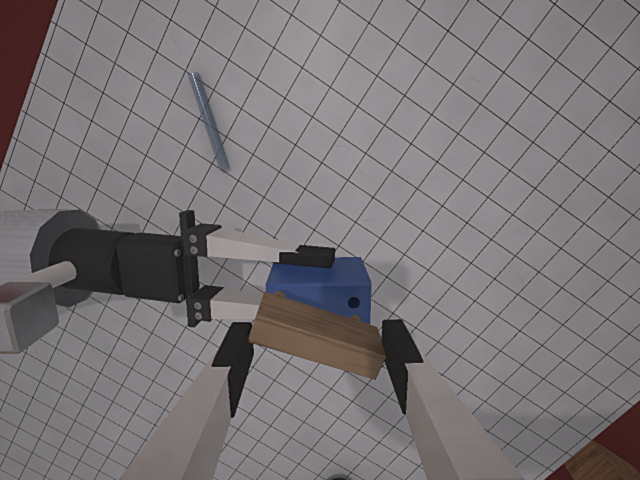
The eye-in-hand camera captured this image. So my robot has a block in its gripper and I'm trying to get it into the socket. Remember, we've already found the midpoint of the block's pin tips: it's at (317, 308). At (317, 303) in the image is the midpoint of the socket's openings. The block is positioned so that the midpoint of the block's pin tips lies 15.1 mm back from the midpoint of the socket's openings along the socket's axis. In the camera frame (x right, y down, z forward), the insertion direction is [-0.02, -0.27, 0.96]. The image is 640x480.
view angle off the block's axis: 26.9°
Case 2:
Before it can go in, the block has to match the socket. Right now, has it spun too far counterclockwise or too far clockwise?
clockwise
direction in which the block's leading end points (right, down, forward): [-0.02, -0.27, 0.96]
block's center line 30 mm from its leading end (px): (317, 338)
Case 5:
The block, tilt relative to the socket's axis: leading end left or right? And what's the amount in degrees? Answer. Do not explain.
0.0°
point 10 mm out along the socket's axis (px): (317, 311)
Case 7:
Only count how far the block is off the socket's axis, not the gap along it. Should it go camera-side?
No.
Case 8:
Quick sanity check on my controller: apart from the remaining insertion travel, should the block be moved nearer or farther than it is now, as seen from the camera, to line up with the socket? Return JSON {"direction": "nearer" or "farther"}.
{"direction": "farther"}
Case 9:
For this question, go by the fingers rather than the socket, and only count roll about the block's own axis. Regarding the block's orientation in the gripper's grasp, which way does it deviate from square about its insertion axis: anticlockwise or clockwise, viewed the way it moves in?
Clockwise
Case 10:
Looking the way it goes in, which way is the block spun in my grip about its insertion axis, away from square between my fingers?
Clockwise
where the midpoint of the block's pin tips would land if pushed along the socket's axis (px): (317, 296)
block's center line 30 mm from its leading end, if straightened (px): (317, 338)
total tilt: 0.0°
